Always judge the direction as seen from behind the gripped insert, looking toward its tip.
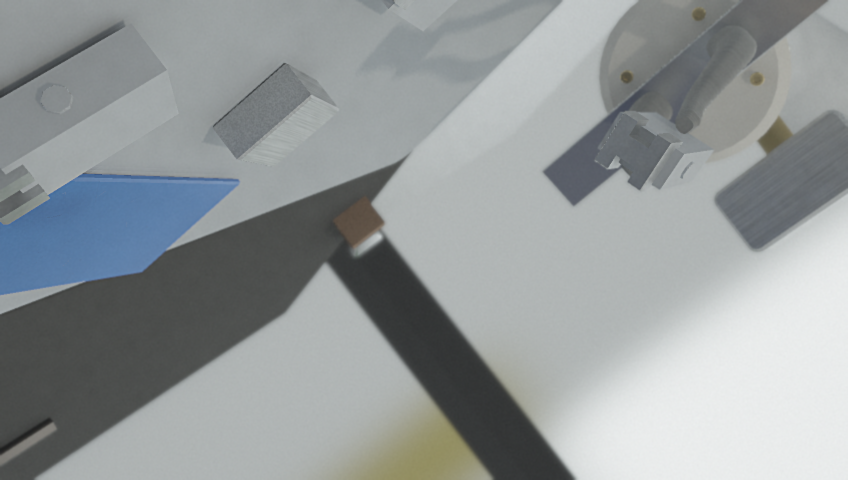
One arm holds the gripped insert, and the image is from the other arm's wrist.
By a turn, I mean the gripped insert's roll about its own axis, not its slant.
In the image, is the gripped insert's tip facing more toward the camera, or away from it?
Toward
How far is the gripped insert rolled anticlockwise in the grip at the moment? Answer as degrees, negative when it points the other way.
-18
